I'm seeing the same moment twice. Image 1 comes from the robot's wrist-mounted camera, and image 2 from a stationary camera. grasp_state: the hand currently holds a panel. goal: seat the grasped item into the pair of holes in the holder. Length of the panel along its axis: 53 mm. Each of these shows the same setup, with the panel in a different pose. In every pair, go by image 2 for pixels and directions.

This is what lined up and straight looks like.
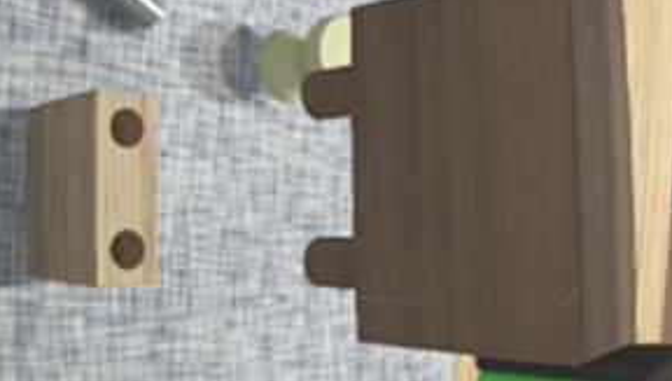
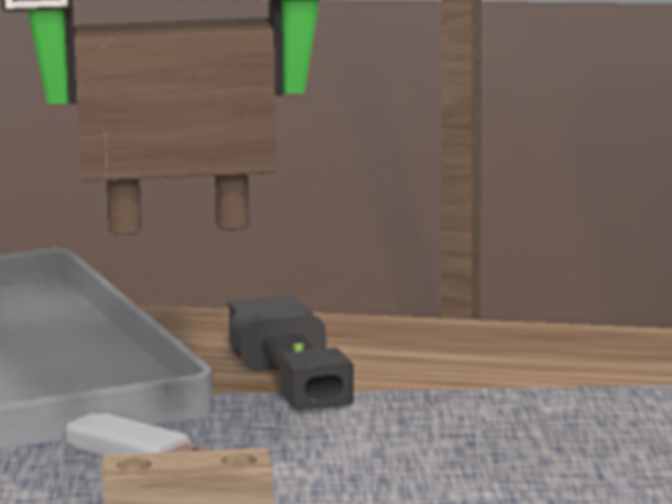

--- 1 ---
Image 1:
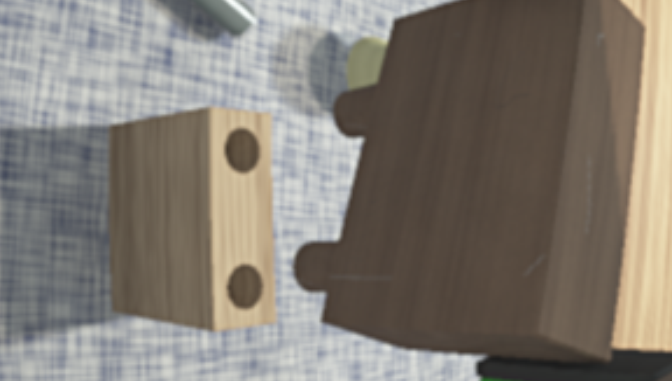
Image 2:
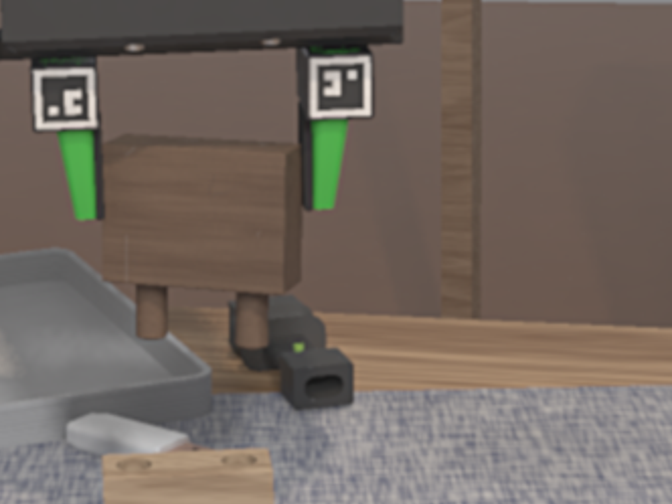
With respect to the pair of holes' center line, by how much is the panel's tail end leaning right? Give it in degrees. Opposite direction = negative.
+2.1
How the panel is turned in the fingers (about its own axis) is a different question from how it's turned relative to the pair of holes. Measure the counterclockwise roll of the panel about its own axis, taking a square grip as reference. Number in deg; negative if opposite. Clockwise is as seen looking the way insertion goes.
-21.1
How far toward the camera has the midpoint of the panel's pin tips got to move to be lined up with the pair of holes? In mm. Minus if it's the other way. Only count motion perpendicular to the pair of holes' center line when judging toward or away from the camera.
+6.3
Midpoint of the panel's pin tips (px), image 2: [201, 341]
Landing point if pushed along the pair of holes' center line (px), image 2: [204, 453]
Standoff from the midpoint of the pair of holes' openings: 31.8 mm

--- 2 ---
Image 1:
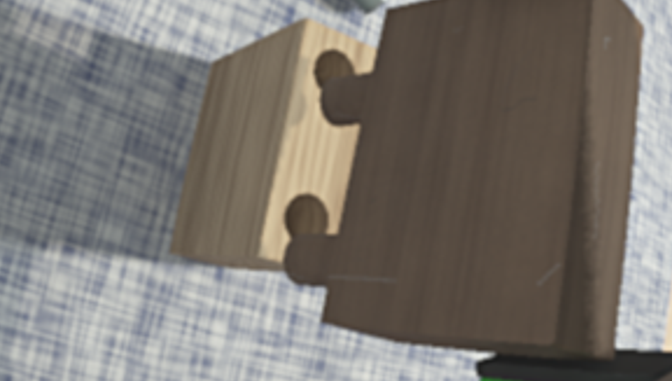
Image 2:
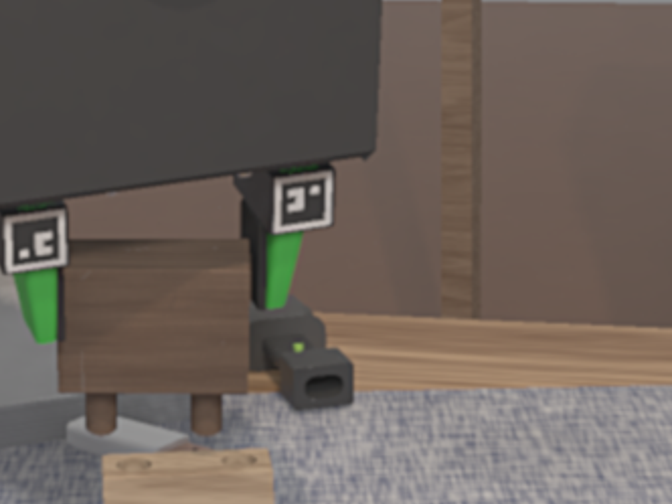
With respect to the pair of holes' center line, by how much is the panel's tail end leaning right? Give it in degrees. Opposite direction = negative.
+1.5
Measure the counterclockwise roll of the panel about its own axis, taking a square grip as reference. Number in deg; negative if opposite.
-18.1
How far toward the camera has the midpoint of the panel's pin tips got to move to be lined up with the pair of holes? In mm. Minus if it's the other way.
+4.0
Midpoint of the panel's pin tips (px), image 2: [153, 428]
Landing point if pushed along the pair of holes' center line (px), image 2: [154, 457]
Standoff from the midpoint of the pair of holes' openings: 8.3 mm

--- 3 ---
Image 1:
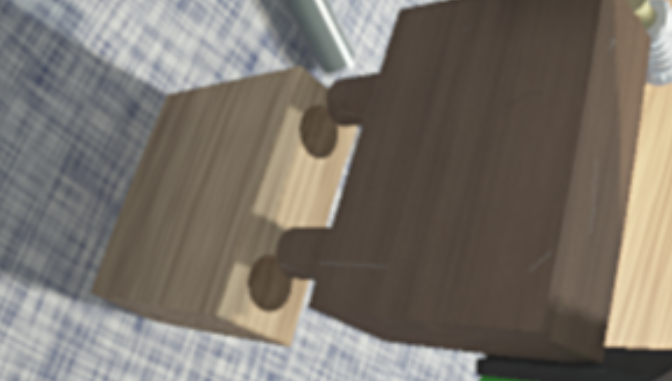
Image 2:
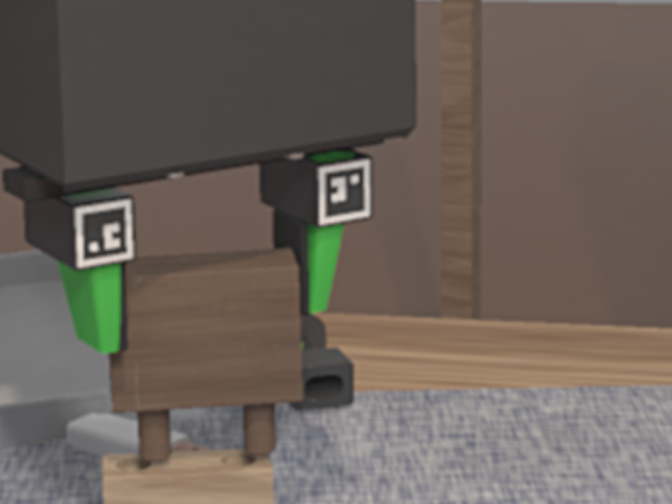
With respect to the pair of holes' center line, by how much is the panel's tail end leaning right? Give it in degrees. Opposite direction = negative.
-0.7
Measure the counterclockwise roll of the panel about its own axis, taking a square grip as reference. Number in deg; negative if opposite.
-24.2
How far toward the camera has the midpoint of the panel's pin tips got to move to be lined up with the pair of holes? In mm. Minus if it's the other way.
-0.4
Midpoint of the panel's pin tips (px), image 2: [207, 453]
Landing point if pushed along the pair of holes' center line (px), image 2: [208, 462]
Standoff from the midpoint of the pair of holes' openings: 2.5 mm

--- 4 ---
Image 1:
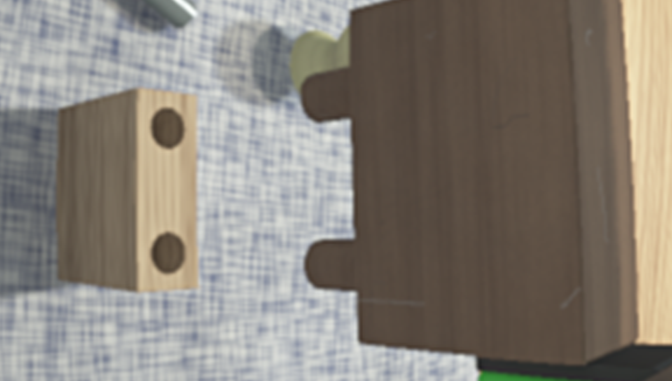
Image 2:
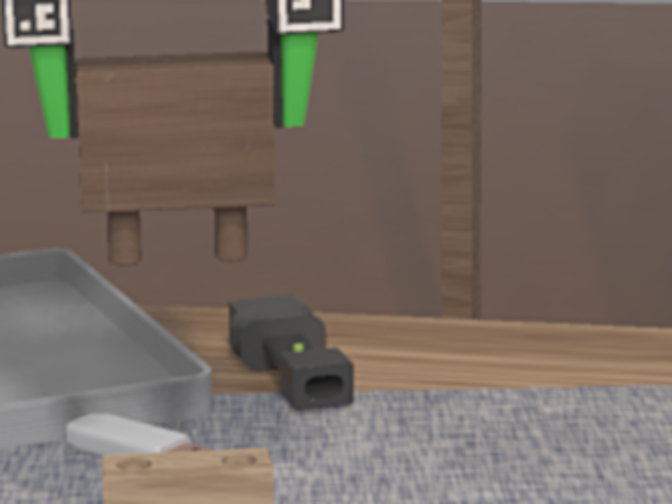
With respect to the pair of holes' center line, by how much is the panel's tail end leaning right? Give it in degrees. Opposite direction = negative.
+0.3
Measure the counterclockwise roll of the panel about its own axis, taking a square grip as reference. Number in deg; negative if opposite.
0.0
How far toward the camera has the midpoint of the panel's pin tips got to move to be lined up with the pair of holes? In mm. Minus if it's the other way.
+5.1
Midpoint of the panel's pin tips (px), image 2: [178, 259]
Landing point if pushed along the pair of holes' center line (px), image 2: [184, 455]
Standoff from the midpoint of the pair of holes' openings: 54.8 mm
